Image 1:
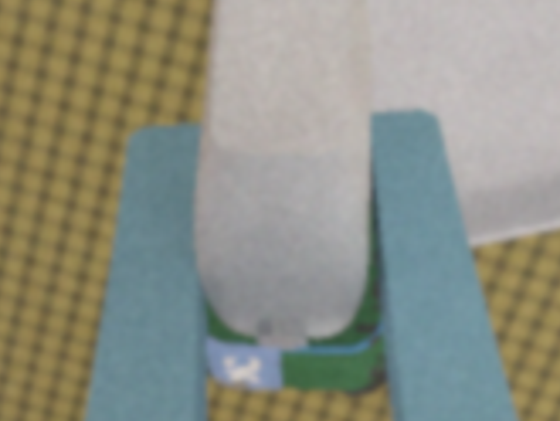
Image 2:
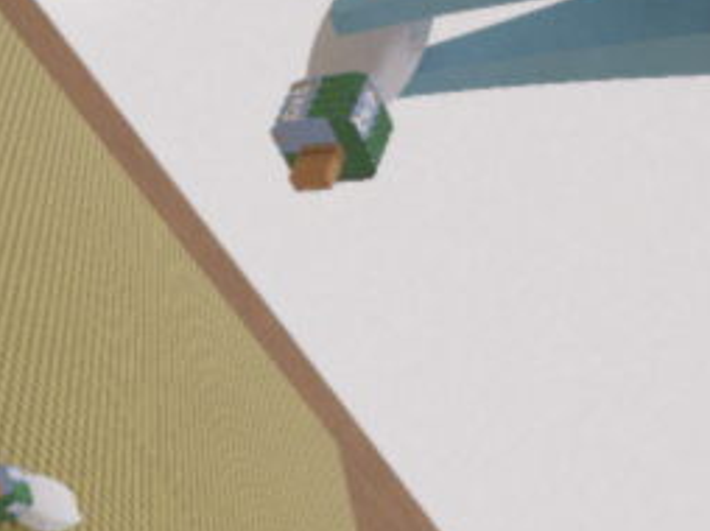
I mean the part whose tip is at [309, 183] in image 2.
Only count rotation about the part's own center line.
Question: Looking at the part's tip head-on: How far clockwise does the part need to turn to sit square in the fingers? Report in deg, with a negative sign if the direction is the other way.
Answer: 6
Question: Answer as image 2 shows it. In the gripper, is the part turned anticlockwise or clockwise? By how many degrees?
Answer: anticlockwise, 6°
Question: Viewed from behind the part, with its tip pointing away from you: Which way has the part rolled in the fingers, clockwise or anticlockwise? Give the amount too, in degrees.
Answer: clockwise, 6°
